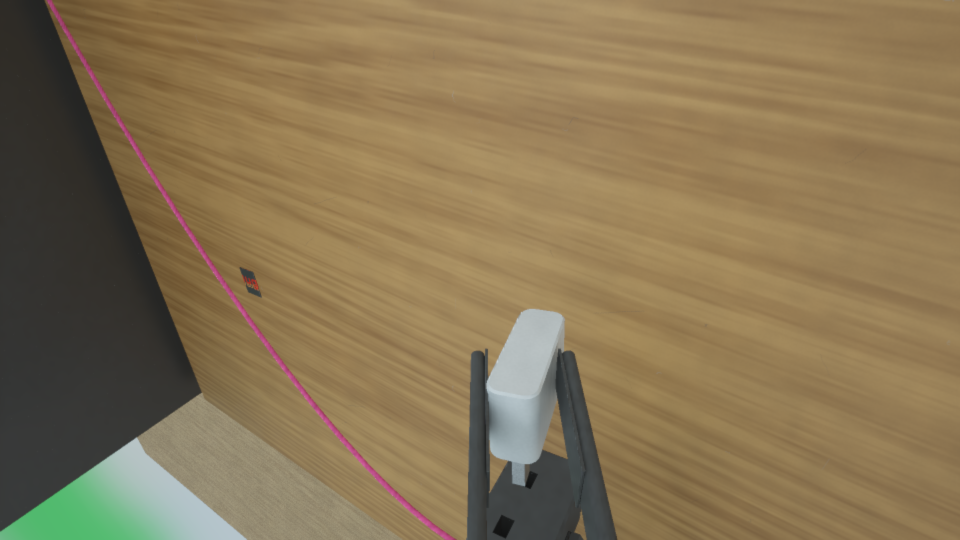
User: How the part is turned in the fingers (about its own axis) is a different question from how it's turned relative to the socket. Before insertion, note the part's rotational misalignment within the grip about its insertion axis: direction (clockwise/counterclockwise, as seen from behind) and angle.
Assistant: Clockwise, 19.0°
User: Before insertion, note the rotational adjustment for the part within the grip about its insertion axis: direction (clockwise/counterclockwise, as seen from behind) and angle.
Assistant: Counterclockwise, 19.0°
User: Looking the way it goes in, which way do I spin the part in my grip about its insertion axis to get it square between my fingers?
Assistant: Counterclockwise
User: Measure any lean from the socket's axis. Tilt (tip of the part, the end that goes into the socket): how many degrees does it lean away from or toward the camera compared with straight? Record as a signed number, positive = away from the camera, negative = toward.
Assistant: -2.0°
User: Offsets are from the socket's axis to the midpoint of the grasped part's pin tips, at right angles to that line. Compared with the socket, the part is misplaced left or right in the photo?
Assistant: Right
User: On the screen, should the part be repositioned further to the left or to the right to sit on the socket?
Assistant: It should be repositioned further to the left.
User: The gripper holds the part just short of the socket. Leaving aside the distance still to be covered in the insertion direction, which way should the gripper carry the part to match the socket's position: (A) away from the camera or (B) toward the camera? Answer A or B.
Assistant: A
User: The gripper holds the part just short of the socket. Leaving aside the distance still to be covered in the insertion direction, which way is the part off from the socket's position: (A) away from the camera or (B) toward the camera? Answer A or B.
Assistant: B
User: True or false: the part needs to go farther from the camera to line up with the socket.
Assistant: True
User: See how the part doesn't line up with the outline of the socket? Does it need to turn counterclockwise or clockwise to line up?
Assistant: clockwise
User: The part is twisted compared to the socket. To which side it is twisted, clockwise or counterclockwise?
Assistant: Counterclockwise
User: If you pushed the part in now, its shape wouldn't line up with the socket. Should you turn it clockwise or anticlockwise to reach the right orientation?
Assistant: Turn it clockwise.
